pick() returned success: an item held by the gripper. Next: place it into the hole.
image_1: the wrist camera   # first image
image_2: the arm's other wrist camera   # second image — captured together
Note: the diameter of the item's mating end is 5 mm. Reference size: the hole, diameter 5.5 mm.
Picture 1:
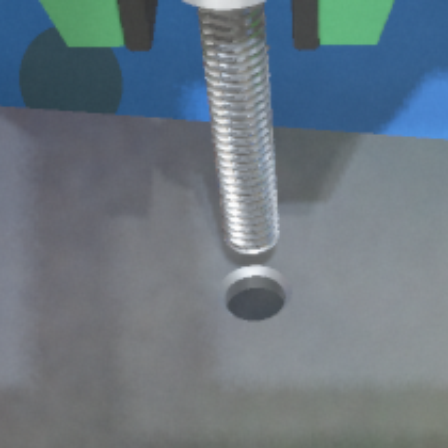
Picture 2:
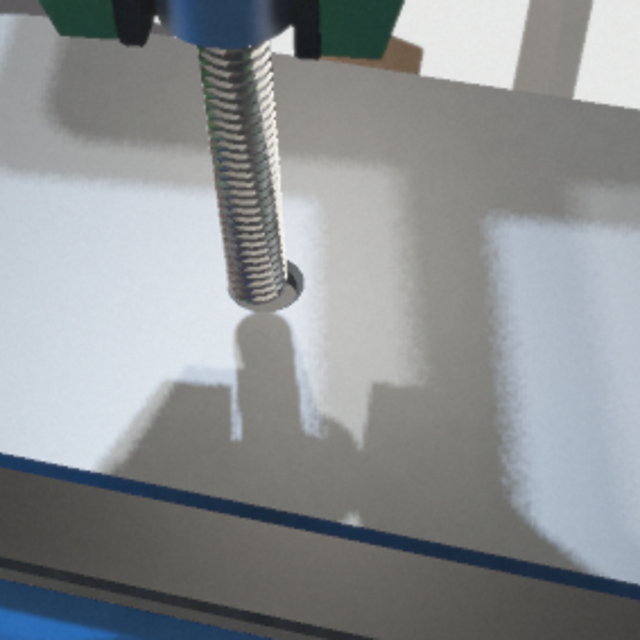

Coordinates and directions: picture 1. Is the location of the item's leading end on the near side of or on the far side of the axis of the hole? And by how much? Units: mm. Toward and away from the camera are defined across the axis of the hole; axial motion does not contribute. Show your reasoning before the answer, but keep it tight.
Picture 1: tip at (251, 235), hole at (254, 293)
Picture 2: tip at (257, 284), hole at (265, 283)
Let g be the gap along the axis, d the offset away from picture 1's camera, and s the offset to the right in picture 1
s ≈ 0.2 mm
In picture 1 it looks 5.0 mm out along the axis: 0.68 g + 0.73 d = 5.0
In picture 2 it looks 0.0 mm out along the axis: 0.7 g - 0.71 d + 0.09 s = 0.0
Solving: g = 3.6 mm, d = 3.5 mm
Answer: 3.5 mm to the far side
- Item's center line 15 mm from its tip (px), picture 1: (238, 91)
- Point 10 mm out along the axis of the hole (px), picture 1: (246, 208)
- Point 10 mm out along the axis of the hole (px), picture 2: (257, 192)
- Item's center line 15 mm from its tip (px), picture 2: (242, 133)
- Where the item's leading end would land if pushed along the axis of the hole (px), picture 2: (260, 314)
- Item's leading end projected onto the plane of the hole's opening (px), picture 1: (254, 264)
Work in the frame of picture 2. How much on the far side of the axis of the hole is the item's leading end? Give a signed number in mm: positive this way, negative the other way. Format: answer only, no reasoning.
-3.5
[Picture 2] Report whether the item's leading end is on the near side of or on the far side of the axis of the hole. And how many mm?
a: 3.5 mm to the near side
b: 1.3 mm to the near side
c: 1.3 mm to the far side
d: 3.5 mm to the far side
a
